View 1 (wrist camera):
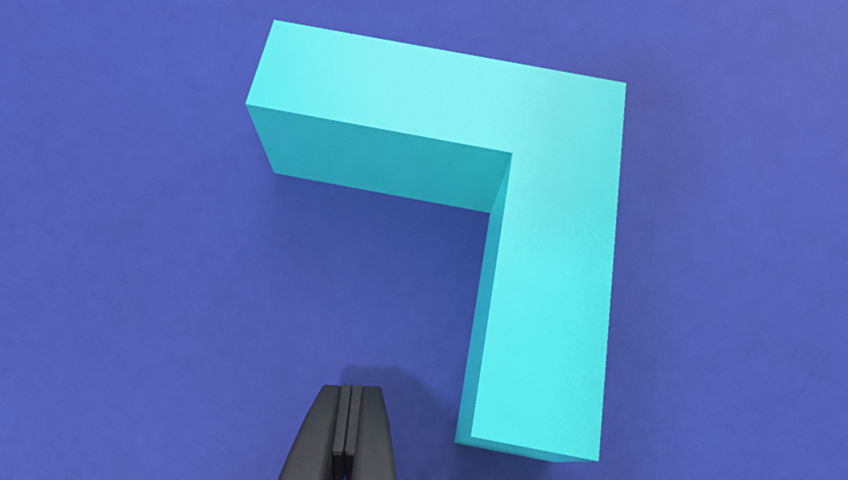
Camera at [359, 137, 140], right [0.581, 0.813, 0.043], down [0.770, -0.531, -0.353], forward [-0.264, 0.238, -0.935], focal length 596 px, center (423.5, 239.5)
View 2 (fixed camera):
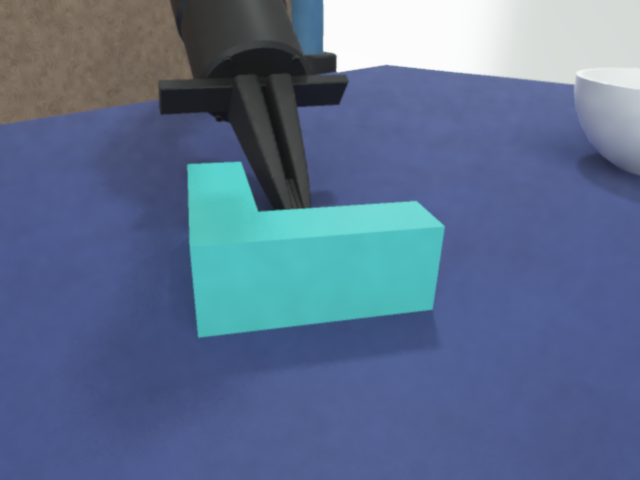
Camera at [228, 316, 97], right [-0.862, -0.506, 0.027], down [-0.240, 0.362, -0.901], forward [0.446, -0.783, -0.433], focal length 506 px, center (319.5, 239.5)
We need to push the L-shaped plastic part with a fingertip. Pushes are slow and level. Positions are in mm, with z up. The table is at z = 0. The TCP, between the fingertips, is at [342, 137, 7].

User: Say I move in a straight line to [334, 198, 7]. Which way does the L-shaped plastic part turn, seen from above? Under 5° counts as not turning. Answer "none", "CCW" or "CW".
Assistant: CCW
